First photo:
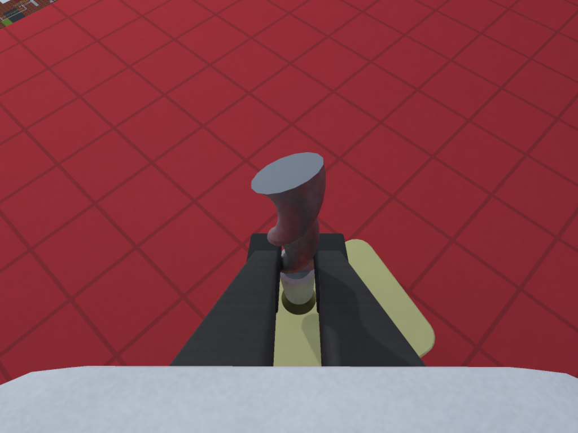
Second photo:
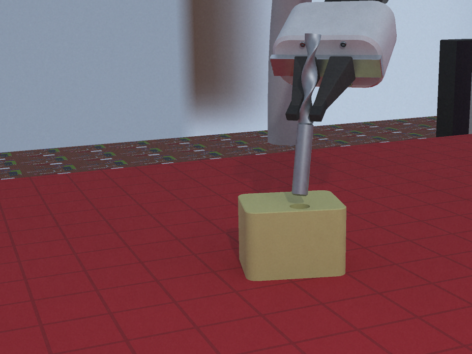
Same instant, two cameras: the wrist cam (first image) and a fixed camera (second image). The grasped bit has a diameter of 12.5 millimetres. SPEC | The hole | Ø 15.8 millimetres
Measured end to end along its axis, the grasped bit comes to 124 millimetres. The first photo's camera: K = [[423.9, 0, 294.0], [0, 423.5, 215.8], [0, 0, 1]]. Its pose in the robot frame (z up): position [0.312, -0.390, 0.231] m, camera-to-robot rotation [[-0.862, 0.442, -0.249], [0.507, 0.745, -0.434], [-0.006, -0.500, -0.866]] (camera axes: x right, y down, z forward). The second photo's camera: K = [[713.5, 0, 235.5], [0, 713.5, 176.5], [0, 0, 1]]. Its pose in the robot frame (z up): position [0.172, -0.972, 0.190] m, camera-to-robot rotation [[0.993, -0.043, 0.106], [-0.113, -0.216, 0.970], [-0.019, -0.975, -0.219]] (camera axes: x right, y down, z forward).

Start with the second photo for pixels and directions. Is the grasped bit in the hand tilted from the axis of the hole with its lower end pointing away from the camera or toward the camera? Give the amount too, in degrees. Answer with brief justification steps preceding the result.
If it were straight, the grasped bit would be seen about 76° from end-on
It's seen about 86° from end-on
Its rear end leans 86 - 76 = 10° away from the camera, so its lower end points toward the camera
So: Toward, 10 degrees
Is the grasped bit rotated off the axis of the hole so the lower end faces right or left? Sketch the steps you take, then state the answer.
Lower end at x=299, y=195
50 mm back along its center line: x=305, y=130
If it were straight, that would be at x=299, y=131
The difference has a component of 5.4 px right
At about 1.32 px/mm, that's 5.4 / 1.32 = 4.1 mm
Its rear end leans asin(4.1 / 50) = 5° that way, so its lower end points left
So: Left
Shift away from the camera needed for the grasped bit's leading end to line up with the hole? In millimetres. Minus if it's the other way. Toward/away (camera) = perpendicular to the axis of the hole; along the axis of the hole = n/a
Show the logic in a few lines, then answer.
The second photo: lower end at x=299, y=195, hole at x=299, y=206
The first photo: lower end at x=298, y=290, hole at x=298, y=297
Let g be the gap along the axis, d the offset away from the second photo's camera, and s the offset to the right in the second photo
s ≈ -0.1 mm
In the second photo it looks 8.4 mm out along the axis: 0.97 g + 0.26 d = 8.4
In the first photo it looks 3.2 mm out along the axis: 0.33 g - 0.89 d - 0.32 s = 3.2
Solving: g = 8.7 mm, d = -0.3 mm
So: 0.3
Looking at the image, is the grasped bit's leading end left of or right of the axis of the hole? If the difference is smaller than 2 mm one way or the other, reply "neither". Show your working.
Lower end at x=299, y=195, hole at x=299, y=206
Gap along the axis ≈ 8.8 mm
Pushed straight in, it lands at x=299, y=206
Its miss has a component of 0.2 px left
Scale that way ≈ 1.29 px/mm
Offset = 0.2 / 1.29 = 0.2 mm
So: neither
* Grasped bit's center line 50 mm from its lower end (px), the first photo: x=296, y=267
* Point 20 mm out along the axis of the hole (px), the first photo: x=298, y=281
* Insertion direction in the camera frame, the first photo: [0.01, 0.50, 0.87]
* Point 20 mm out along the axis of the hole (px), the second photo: x=299, y=181
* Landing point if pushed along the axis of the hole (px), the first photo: x=298, y=297
